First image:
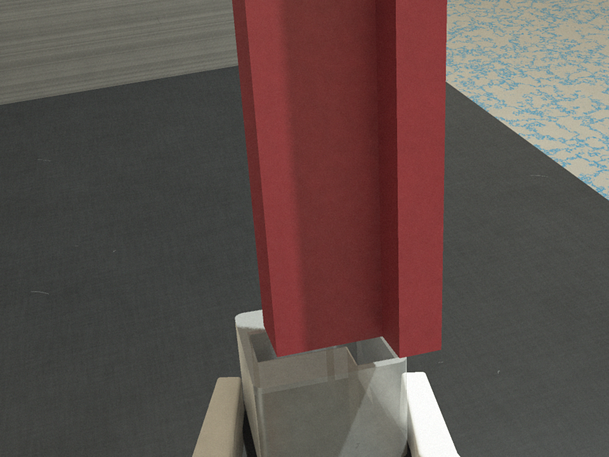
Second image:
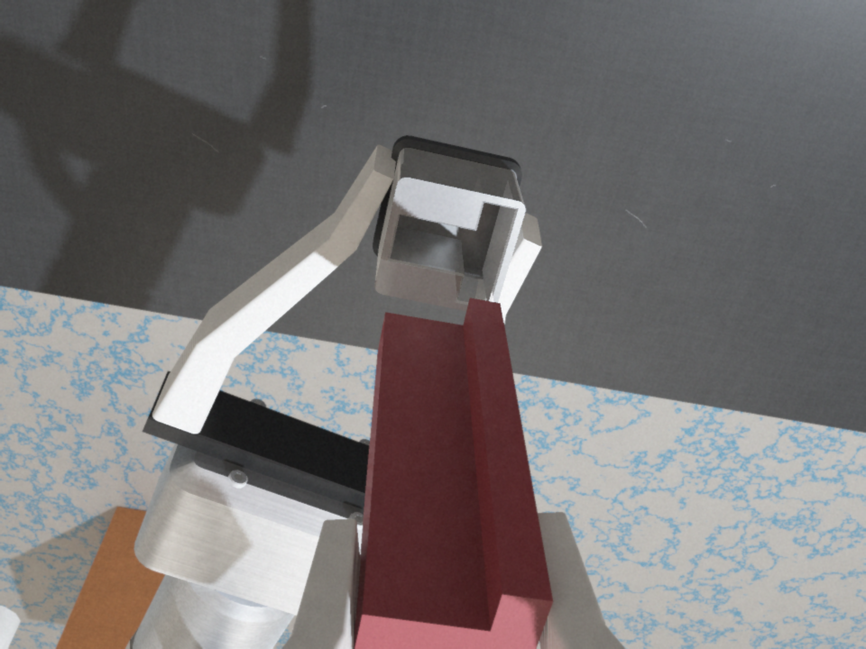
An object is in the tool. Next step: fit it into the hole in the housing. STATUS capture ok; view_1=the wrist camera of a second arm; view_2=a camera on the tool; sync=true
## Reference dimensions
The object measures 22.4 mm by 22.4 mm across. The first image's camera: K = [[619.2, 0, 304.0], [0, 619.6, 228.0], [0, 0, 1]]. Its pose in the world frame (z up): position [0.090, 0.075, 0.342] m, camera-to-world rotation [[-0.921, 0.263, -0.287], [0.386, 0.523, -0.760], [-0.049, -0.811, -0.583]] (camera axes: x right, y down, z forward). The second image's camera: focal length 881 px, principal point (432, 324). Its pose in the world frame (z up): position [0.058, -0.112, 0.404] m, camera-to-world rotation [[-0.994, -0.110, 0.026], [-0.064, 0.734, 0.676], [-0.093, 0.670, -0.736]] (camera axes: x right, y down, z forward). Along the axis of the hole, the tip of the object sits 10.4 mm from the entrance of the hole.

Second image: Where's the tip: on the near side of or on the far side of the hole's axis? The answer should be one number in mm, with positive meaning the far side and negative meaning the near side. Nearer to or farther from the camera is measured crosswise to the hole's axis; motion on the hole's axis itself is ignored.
16.0
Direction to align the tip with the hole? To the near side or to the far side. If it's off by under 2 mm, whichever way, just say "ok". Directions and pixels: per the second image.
near side
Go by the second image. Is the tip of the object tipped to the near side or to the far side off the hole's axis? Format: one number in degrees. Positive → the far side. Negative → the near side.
0.0
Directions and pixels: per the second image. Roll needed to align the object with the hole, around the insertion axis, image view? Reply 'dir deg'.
cw 1.8
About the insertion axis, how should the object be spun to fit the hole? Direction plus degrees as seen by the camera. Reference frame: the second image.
CW 1.8°
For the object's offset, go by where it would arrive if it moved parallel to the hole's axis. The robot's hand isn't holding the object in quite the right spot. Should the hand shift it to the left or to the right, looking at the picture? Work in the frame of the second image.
It should shift it to the right.
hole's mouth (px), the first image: (314, 335)
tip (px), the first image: (341, 327)
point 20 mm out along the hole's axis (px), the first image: (307, 234)
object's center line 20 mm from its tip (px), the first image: (335, 203)
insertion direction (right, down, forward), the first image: [0.06, 0.93, 0.35]
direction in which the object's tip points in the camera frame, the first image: [0.06, 0.93, 0.35]
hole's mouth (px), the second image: (448, 249)
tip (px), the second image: (435, 341)
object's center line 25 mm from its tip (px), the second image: (437, 409)
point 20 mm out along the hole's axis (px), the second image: (451, 291)
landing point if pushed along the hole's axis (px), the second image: (434, 317)
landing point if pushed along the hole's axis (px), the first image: (343, 384)
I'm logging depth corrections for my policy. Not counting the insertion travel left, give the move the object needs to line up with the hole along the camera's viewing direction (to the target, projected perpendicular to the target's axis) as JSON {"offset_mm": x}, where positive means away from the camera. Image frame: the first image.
{"offset_mm": 15.7}
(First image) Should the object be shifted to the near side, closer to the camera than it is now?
No
